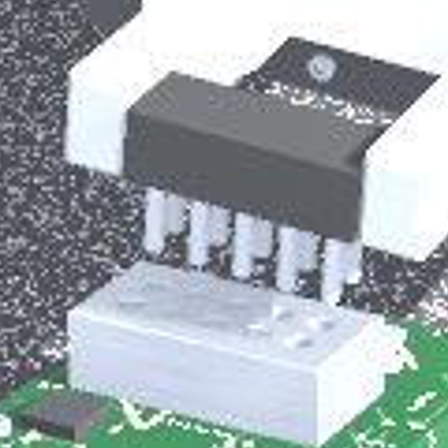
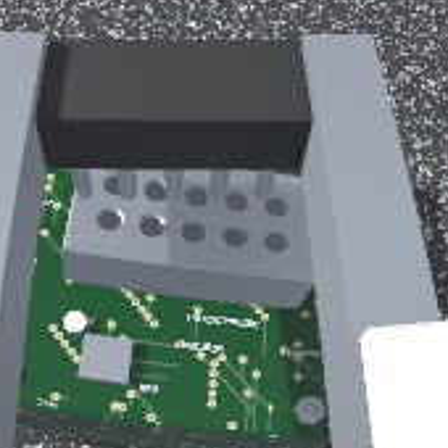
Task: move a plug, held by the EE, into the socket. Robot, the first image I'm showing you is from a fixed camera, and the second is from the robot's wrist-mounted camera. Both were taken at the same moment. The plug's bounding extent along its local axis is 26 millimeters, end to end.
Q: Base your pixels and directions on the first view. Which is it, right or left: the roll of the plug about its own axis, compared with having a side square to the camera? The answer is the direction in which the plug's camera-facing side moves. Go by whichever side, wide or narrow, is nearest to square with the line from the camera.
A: left
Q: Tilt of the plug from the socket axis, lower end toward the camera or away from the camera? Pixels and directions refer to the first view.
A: away
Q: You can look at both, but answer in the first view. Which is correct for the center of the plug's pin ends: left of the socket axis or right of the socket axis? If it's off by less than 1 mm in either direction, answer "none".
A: right
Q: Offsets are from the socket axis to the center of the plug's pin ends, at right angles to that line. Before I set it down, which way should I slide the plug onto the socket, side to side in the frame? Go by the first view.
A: Left
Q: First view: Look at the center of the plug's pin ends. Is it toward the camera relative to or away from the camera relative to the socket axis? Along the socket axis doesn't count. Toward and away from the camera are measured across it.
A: toward
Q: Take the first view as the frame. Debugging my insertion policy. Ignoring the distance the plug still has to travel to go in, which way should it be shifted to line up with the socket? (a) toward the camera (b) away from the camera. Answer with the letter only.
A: b
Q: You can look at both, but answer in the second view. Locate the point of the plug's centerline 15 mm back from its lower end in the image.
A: (173, 123)
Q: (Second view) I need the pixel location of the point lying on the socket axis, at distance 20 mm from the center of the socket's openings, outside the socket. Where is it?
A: (211, 155)
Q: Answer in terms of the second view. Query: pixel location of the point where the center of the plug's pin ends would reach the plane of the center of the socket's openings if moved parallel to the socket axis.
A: (167, 204)
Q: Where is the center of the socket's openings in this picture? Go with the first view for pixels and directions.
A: (225, 313)
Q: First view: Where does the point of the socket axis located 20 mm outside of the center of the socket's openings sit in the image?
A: (224, 203)
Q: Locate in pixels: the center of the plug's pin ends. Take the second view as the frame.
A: (173, 174)
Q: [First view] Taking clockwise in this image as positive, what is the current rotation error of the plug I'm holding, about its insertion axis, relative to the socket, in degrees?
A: -5.0°
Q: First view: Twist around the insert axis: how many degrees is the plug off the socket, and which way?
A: 5.0°, counterclockwise
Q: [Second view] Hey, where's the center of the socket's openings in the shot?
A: (195, 212)
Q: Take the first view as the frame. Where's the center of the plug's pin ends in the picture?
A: (251, 263)
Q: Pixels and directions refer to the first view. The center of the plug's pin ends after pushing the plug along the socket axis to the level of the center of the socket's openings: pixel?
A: (251, 322)
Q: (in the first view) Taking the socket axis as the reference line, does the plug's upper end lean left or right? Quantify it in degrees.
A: 4.7° right
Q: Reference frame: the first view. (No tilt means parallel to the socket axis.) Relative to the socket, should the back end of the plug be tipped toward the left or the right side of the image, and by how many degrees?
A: Toward the left side, 4.7 degrees
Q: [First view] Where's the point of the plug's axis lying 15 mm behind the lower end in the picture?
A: (258, 182)
